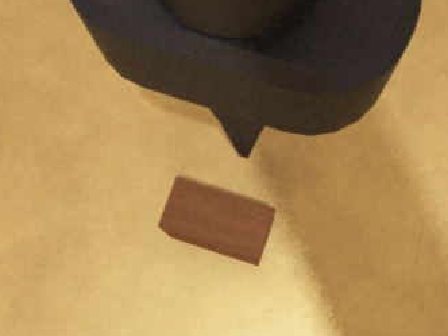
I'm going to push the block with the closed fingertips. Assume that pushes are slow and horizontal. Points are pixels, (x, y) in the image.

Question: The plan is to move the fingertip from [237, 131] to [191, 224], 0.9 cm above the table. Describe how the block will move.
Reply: It slides, and turns counterclockwise by about 45° (seen from above).
